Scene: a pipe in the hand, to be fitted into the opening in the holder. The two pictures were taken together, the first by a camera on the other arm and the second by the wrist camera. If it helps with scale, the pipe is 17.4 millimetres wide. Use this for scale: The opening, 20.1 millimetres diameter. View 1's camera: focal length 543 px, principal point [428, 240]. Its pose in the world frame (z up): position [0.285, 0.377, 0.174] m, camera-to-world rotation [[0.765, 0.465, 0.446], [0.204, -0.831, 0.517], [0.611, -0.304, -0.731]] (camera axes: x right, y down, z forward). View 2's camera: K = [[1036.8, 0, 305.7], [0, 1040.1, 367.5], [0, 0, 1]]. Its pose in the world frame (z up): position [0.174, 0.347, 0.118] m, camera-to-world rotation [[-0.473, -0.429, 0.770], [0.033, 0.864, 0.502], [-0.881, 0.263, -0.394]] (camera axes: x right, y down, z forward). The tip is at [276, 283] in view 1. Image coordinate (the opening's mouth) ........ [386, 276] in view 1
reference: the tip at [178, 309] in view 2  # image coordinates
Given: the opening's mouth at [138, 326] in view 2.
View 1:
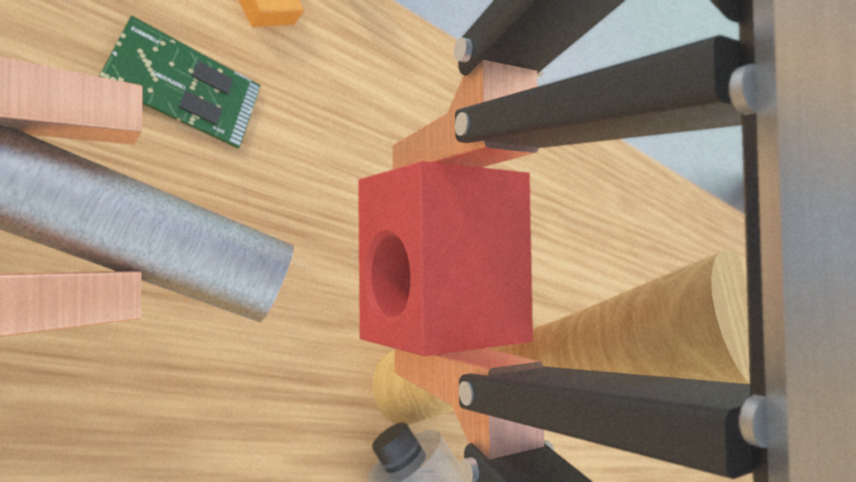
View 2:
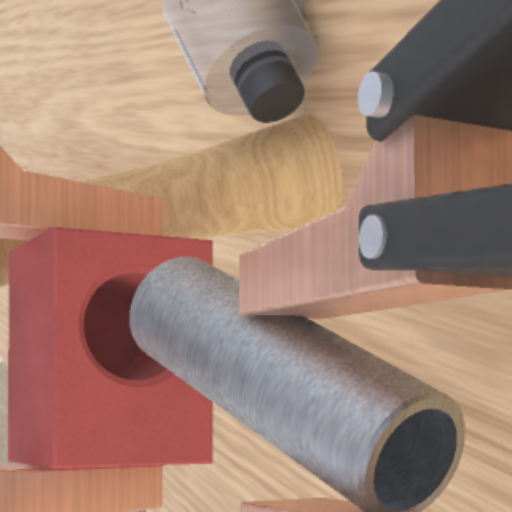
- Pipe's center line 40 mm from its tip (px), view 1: [70, 203]
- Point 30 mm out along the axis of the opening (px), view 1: [263, 280]
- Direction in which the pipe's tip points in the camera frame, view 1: [0.85, 0.39, 0.34]
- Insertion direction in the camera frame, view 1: [0.83, 0.01, 0.55]
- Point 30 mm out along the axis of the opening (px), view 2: [204, 312]
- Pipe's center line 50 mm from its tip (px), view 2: [382, 438]
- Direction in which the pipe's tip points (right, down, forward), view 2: [-0.60, -0.36, 0.71]
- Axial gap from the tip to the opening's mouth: 28 mm
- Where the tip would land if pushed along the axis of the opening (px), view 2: [118, 322]
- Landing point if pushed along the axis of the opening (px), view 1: [393, 278]

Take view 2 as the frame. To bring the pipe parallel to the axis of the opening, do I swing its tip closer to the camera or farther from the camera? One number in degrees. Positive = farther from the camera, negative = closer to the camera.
5

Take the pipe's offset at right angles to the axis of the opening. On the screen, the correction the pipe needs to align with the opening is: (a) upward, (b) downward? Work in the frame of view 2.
(b) downward

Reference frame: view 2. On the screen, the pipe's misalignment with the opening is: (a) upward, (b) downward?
(a) upward

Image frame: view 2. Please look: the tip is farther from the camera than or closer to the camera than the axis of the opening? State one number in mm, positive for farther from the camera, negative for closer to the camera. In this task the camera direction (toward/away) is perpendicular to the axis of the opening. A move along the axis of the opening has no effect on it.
-4

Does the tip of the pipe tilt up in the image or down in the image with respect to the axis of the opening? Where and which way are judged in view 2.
Up

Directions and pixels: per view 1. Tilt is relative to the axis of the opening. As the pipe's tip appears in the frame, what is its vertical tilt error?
Tip tilted down

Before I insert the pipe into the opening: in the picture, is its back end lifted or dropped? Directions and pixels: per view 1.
Lifted
